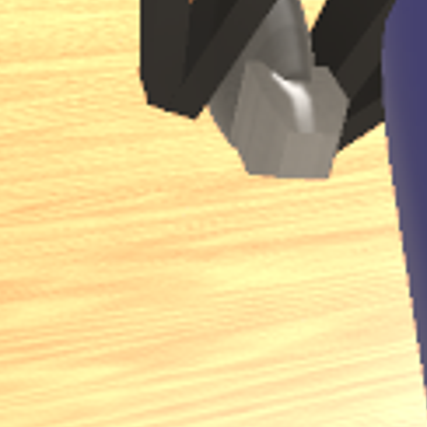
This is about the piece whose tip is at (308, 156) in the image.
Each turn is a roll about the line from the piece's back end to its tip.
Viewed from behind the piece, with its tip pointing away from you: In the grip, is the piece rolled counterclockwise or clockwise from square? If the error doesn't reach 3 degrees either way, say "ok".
Clockwise
